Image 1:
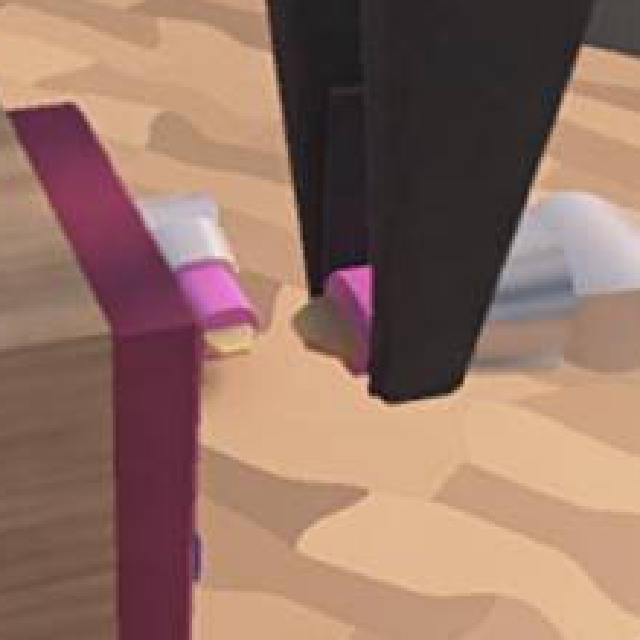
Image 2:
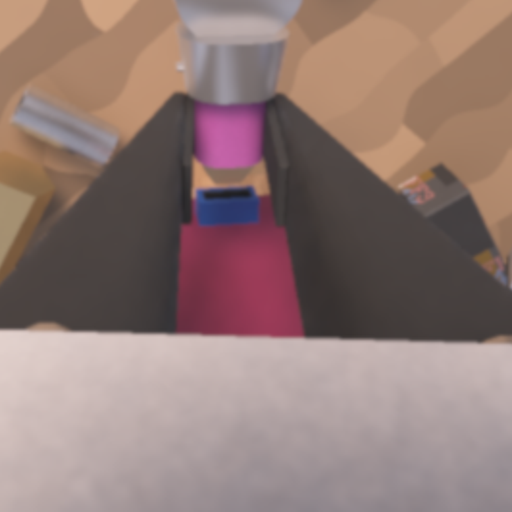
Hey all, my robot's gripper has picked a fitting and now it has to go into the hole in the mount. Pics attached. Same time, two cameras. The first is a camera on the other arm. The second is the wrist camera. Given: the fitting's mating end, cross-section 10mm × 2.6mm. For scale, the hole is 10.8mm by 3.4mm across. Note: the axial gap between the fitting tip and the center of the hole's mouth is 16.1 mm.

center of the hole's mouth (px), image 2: [227, 194]
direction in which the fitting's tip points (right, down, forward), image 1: [-0.94, 0.21, -0.25]
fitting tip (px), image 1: [298, 333]
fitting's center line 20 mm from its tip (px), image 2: [229, 89]

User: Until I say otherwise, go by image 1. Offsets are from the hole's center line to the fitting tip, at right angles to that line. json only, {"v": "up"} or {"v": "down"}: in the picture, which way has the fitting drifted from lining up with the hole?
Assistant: {"v": "up"}

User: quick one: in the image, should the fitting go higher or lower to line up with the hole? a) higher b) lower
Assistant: b
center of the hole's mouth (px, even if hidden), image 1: [183, 524]
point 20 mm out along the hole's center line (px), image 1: [324, 494]
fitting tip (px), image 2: [227, 182]
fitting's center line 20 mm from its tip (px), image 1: [444, 307]
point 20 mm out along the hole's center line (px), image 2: [229, 117]
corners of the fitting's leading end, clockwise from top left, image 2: [214, 181], [239, 180], [240, 183], [215, 185]

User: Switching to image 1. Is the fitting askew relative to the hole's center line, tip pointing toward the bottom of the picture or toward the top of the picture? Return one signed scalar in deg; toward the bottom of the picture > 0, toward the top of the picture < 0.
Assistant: 0.2

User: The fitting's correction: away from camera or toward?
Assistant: Away from the camera.

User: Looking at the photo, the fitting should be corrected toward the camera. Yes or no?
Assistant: No
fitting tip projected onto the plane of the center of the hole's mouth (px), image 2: [225, 251]
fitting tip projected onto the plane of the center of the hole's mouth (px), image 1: [174, 354]

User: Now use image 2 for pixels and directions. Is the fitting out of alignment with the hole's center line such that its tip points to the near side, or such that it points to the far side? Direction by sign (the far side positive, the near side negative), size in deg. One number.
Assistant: 0.2

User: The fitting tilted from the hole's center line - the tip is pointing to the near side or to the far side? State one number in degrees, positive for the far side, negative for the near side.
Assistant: 0.2
